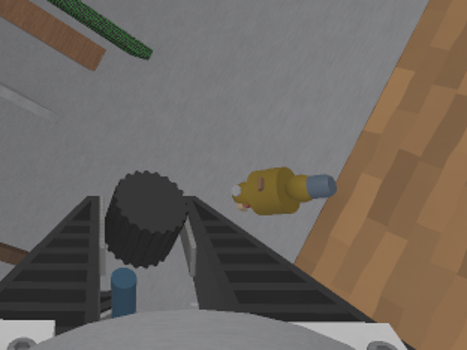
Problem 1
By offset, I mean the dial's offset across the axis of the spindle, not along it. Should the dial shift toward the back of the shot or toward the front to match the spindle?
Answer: Toward the front
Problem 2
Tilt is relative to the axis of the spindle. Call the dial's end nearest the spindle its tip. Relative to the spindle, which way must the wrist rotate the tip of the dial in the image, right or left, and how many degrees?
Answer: Right, 13 degrees
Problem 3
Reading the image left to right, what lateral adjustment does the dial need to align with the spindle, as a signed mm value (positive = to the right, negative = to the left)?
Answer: -3.4 mm
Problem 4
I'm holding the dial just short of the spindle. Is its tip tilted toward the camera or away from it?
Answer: Away from the camera.
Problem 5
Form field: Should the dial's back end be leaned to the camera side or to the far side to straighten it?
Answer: The back end should be leaned 9° to the far side.
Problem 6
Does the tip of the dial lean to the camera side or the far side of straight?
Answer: It leans to the far side, by 9°.
